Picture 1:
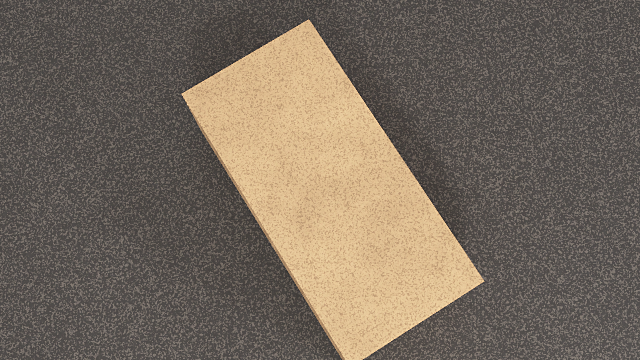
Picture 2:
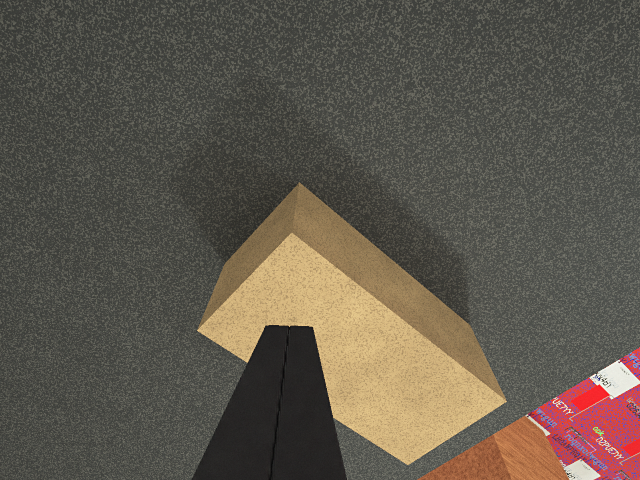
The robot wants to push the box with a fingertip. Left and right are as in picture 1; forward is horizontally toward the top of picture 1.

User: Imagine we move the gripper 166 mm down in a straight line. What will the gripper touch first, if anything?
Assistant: Nothing
